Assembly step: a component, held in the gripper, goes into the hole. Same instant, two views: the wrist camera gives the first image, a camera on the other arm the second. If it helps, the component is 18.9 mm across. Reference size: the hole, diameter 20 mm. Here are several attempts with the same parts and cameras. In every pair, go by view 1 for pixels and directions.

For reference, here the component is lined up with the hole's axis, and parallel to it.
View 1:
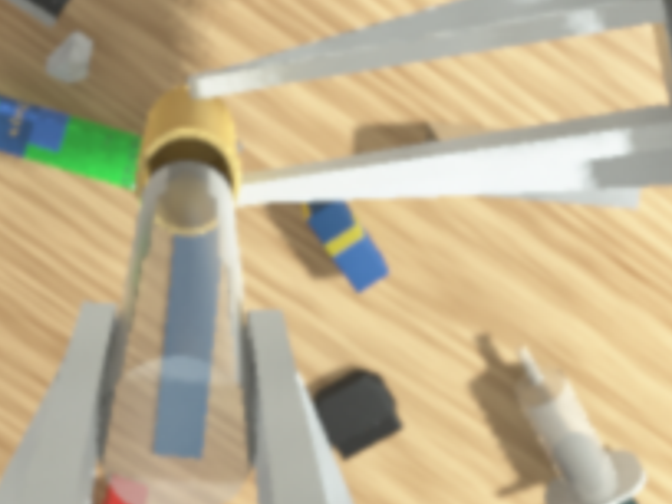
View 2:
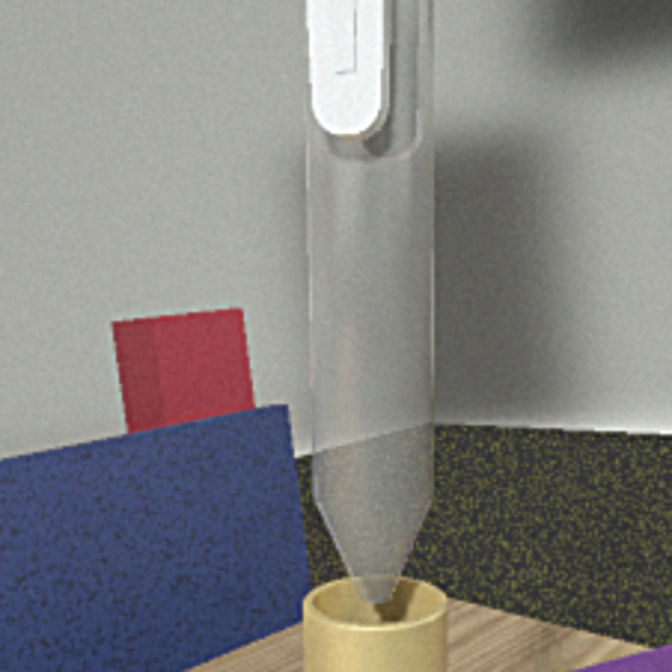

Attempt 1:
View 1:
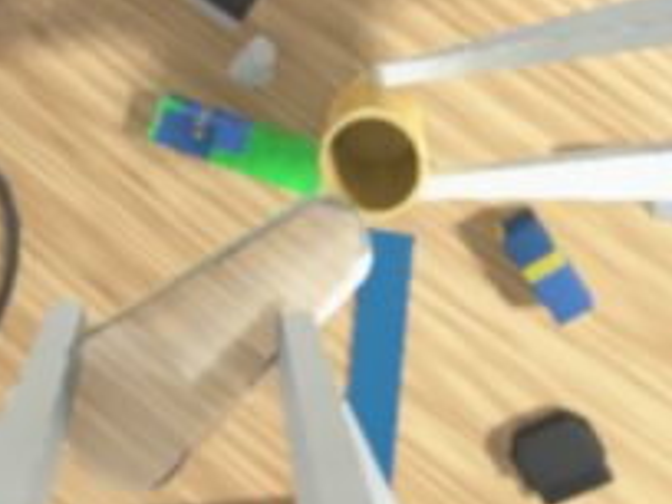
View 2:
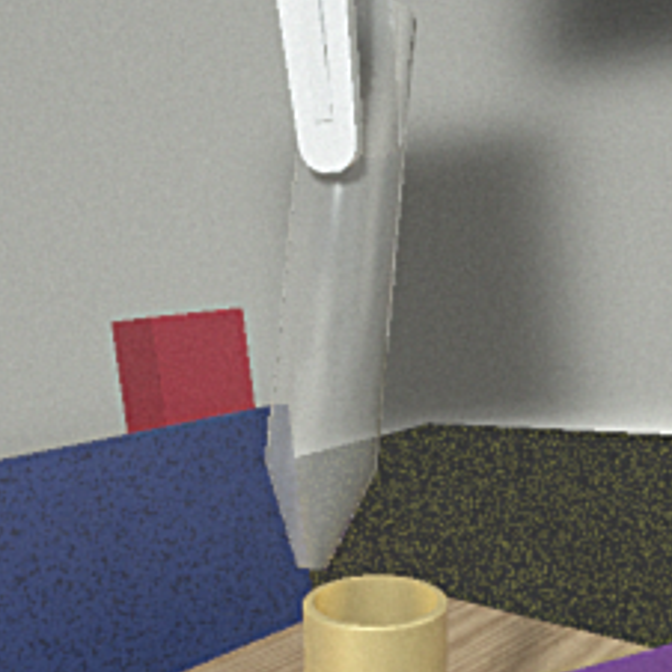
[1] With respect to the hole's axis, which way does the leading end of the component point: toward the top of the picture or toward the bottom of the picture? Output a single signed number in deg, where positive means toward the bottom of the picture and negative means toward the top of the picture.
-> 3
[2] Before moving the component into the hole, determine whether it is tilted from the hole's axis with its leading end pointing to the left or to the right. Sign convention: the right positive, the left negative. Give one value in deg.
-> 14
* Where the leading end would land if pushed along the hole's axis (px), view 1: (348,220)
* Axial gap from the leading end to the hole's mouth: 2.9 mm

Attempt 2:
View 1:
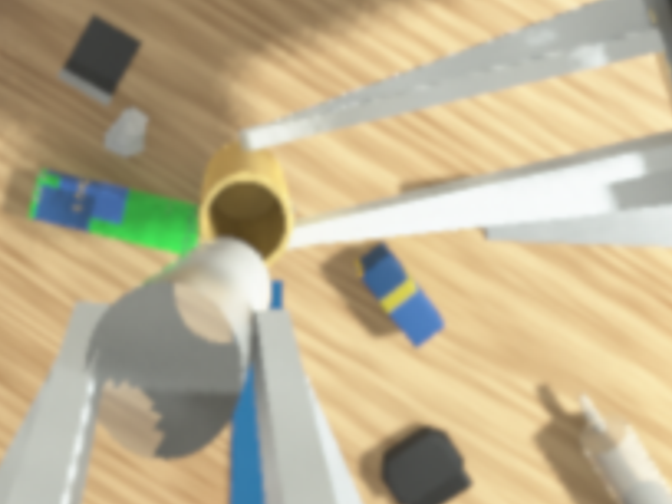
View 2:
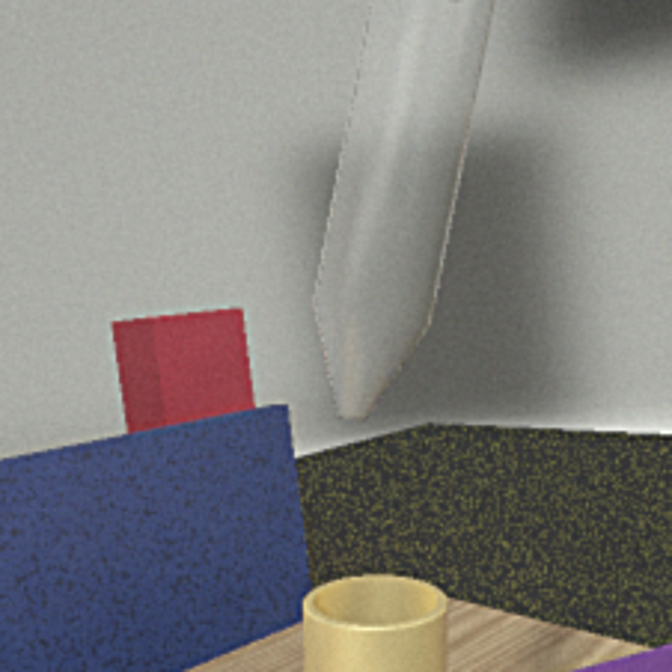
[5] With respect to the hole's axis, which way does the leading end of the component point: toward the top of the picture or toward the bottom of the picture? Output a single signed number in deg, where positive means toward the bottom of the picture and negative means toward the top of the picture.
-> 11
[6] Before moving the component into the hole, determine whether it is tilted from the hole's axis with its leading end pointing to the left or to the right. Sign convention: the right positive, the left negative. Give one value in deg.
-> 4
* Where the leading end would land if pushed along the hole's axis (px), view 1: (229,242)
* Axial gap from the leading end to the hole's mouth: 28.6 mm
